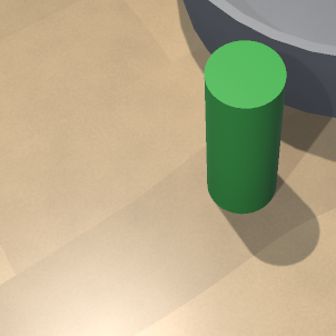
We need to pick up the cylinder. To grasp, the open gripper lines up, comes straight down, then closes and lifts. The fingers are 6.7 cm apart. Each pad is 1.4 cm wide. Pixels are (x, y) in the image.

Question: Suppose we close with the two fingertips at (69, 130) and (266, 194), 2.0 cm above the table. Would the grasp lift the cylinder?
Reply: No
